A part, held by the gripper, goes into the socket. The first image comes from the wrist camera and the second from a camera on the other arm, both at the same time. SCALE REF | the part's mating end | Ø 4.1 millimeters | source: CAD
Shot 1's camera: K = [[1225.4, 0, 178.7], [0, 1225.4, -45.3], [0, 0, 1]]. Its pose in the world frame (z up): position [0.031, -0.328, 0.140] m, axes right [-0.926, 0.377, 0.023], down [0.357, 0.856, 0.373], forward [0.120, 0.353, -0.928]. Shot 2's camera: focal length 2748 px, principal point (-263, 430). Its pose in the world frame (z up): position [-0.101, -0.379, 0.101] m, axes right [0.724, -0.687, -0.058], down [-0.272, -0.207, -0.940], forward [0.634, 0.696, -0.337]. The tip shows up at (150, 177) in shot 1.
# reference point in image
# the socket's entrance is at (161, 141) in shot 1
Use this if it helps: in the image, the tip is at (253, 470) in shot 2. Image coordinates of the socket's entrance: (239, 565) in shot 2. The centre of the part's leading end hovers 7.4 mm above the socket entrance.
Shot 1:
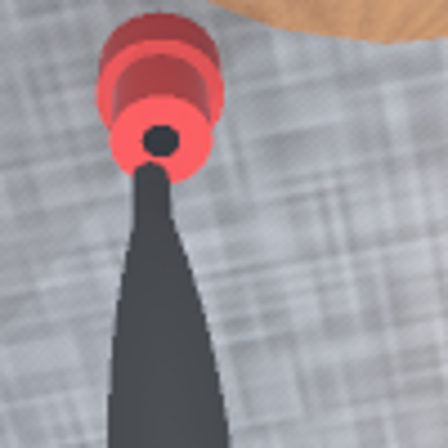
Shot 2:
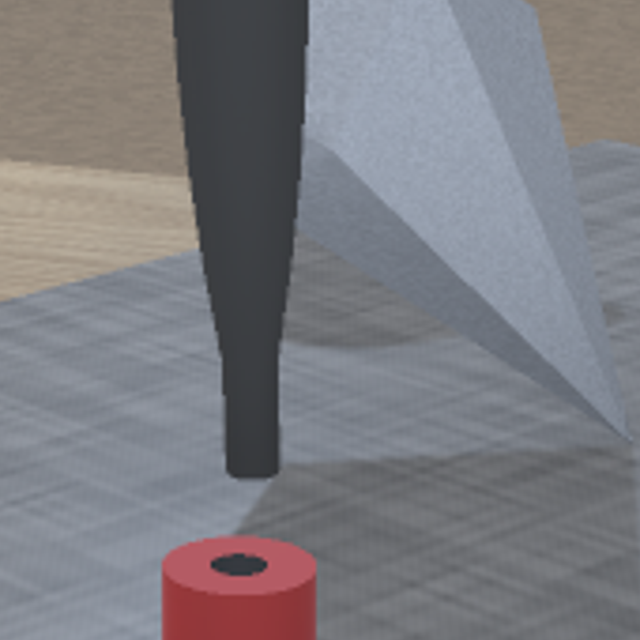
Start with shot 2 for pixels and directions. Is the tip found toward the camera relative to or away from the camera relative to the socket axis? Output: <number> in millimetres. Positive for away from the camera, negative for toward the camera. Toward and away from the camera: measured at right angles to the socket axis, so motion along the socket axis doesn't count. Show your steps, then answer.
Shot 2: tip at (253, 470), socket at (239, 565)
Shot 1: tip at (150, 177), socket at (161, 141)
Let g be the gap along the axis, d the offset away from shot 2's camera, and s the offset to the right in shot 2
s ≈ 1.0 mm
In shot 2 it looks 7.1 mm out along the axis: 0.92 g + 0.39 d = 7.1
In shot 1 it looks -1.3 mm across the axis (right is positive): -0.53 d - 0.85 s = -1.3
Solving: g = 7.4 mm, d = 0.8 mm
Answer: 0.8

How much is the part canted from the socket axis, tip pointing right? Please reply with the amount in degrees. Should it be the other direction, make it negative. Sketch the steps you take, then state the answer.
Tip at (253, 470)
30 mm back along its center line: (242, 84)
If it were straight, that would be at (255, 82)
The difference has a component of 12.7 px left
At about 14.11 px/mm, that's 12.7 / 14.11 = 0.9 mm
Its rear end leans asin(0.9 / 30) = 2° that way, so its tip points right
Answer: 2
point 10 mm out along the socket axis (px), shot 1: (162, 189)
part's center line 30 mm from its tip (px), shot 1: (163, 366)
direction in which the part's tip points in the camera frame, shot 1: [-0.06, -0.37, 0.93]
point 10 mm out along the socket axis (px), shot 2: (239, 442)
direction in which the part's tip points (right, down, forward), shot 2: [0.09, 0.93, 0.35]
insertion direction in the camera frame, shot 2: [0.06, 0.94, 0.34]
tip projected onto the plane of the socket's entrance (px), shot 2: (252, 561)
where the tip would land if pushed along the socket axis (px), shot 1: (150, 142)

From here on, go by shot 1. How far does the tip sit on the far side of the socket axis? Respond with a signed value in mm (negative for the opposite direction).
0.1
